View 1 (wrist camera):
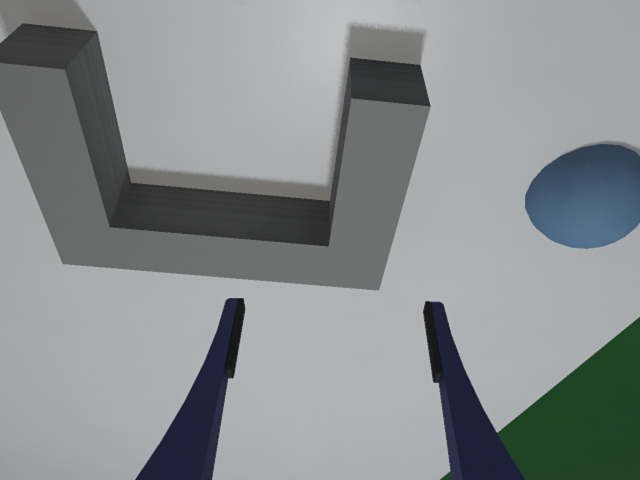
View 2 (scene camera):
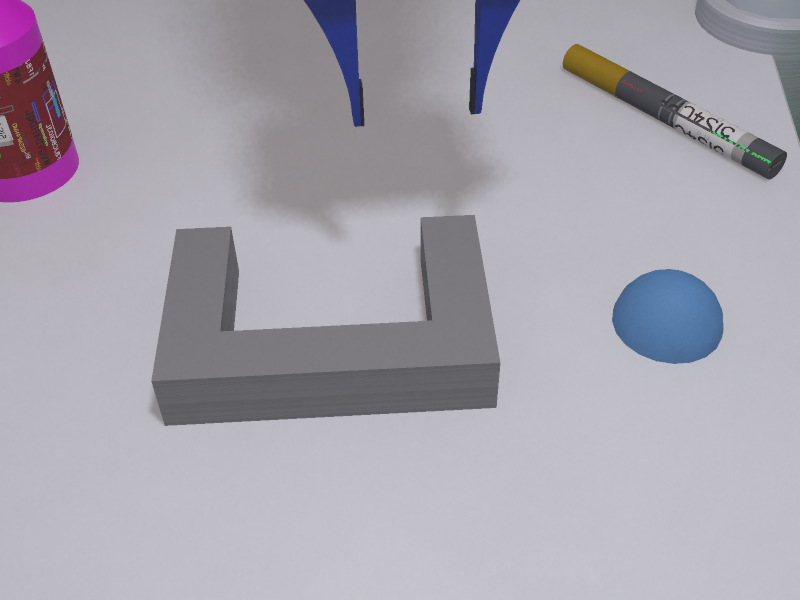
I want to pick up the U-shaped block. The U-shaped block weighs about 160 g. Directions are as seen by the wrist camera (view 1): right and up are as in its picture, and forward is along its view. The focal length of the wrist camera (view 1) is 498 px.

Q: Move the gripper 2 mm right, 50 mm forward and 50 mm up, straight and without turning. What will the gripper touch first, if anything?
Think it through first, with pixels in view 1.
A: Path of the gripper's tip: (333, 304) to (336, 135)
Height above the table: 93 mm to 22 mm
After 66 mm, a finger hits the U-shaped block at (404, 140).
Answer: The U-shaped block
